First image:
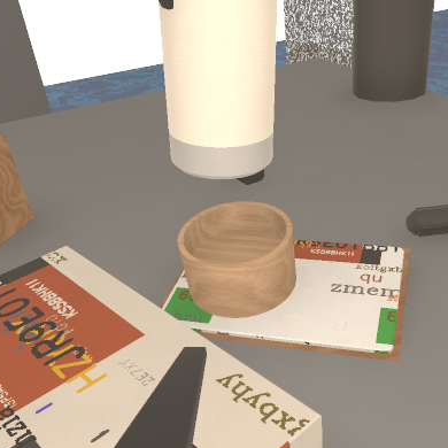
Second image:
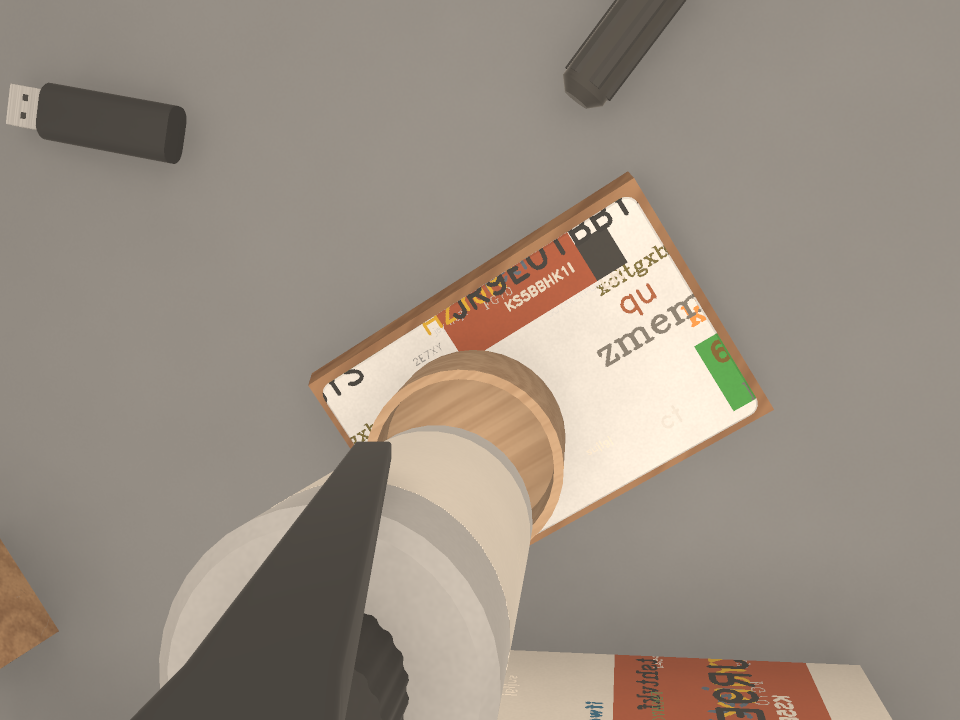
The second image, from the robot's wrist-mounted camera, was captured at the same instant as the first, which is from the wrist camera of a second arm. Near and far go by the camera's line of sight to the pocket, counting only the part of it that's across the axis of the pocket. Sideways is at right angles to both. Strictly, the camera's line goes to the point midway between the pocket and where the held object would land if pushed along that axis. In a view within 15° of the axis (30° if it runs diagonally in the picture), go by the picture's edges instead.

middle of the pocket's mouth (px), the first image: (234, 232)
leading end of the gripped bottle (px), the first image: (222, 160)
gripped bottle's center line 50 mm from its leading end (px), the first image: (218, 24)
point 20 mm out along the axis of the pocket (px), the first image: (228, 192)
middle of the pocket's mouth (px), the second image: (463, 467)
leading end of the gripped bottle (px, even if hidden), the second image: (439, 517)
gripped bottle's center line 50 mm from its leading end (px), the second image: (390, 586)
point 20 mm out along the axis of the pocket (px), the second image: (451, 494)
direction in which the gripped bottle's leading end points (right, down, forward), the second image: [0.10, -0.03, 0.99]
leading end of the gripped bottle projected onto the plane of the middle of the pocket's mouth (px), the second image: (460, 467)
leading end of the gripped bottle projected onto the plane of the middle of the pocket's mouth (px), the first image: (233, 231)
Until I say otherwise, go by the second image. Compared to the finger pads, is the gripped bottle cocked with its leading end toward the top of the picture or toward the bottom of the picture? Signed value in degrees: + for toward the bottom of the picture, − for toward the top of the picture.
9
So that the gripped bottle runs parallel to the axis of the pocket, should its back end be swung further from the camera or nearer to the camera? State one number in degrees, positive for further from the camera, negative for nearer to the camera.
8
